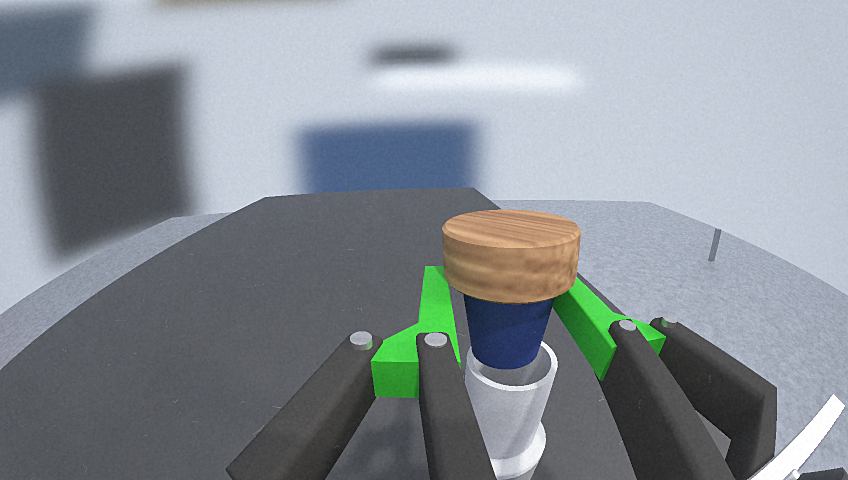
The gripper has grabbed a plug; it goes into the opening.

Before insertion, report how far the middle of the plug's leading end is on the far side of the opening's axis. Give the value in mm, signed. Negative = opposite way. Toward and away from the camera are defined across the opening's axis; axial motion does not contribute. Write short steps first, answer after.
Leading end at (505, 348), opening at (512, 358)
Gap along the axis ≈ 8.8 mm
Pushed straight in, it lands at (502, 366)
Its miss has a component of 9.1 px nearer to the camera
Scale that way ≈ 1.69 px/mm
Offset = 9.1 / 1.69 = 5.4 mm
Answer: -5.4

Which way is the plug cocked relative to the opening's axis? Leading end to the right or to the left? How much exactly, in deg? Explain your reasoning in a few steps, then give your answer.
Leading end at (505, 348)
30 mm back along its center line: (510, 270)
If it were straight, that would be at (514, 271)
The difference has a component of 4.4 px to the left
At about 3.17 px/mm, that's 4.4 / 3.17 = 1.4 mm
Its upper end leans asin(1.4 / 30) = 3° that way, so its leading end points to the right
Answer: Right, 3 degrees

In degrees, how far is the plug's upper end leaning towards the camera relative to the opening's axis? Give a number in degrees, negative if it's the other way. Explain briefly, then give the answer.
If it were straight, the plug would be seen about 52° from end-on
It's seen about 53° from end-on
Its upper end leans 53 - 52 = 1° further from the camera, so its leading end points nearer to the camera
Answer: -1
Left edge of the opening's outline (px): (473, 353)
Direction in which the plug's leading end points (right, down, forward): [0.06, 0.96, 0.29]
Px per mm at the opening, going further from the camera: 1.6
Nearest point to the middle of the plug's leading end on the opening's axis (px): (515, 340)
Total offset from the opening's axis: 6.4 mm
